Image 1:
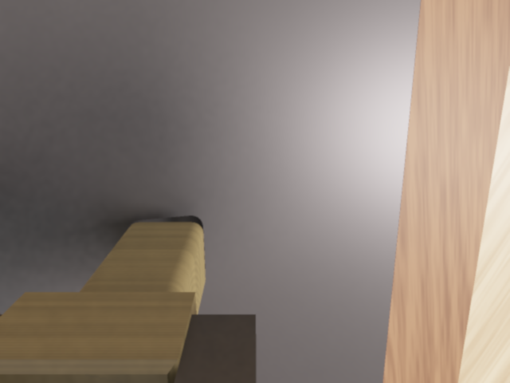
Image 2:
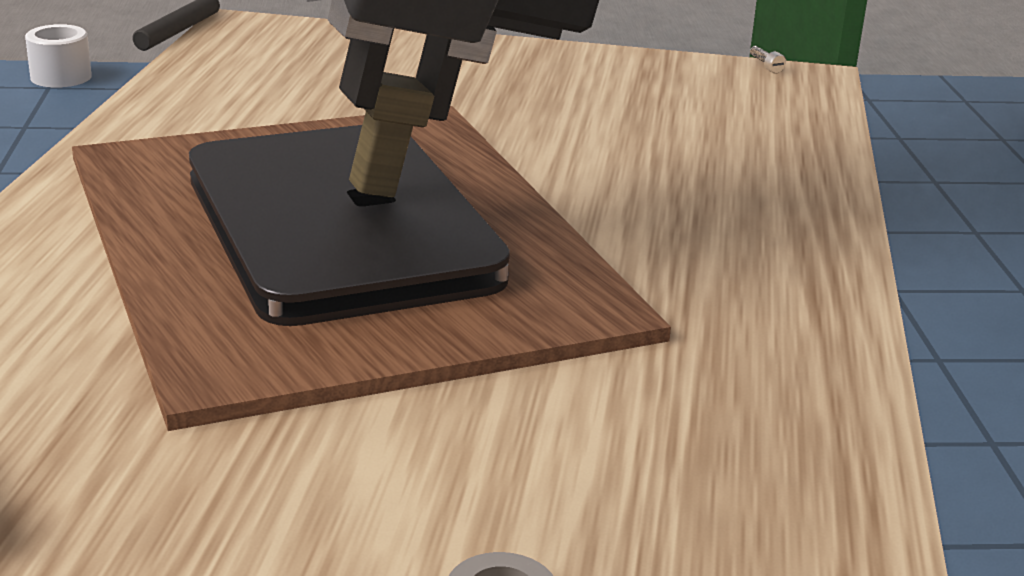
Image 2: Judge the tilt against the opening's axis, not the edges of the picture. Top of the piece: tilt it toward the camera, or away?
Toward
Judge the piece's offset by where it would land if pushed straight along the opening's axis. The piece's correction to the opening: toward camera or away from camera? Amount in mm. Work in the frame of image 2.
Away from camera, 1.0 mm.
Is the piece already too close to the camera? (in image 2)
Yes
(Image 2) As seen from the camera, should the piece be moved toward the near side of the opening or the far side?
far
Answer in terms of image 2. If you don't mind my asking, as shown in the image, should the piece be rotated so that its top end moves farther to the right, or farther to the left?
Its top end should move 14° farther to the left.
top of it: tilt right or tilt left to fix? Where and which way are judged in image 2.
left
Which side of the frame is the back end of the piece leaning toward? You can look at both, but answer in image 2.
Right
